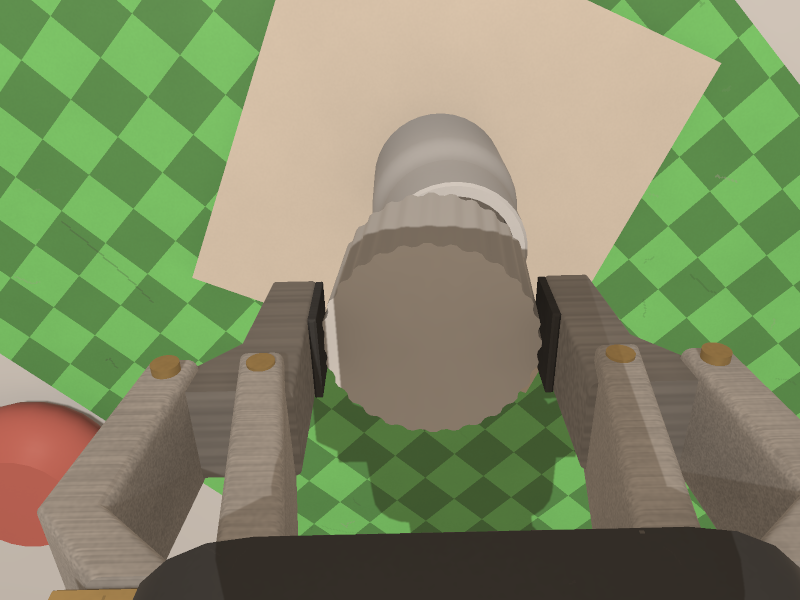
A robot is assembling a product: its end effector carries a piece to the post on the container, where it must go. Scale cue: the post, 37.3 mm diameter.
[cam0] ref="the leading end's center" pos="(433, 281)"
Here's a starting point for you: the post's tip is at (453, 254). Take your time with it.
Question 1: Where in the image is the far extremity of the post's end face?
(462, 316)
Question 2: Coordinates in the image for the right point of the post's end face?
(524, 243)
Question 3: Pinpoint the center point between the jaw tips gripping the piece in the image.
(430, 316)
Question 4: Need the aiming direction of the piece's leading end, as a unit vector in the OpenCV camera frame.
[0.07, -0.46, 0.88]
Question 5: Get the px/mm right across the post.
4.0
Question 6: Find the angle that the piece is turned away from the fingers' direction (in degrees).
5°
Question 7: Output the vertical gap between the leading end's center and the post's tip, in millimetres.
13 mm
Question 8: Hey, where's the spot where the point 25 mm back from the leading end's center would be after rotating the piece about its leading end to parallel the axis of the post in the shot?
(440, 334)
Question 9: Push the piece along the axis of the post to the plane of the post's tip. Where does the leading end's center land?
(431, 259)
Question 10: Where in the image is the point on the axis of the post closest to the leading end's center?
(457, 276)
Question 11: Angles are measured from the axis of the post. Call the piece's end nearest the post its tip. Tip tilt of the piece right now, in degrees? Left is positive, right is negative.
-4°
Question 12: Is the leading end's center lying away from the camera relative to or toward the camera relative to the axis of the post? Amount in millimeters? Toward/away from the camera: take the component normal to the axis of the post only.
0 mm
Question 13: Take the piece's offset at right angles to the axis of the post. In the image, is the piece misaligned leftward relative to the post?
Yes
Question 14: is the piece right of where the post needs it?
no
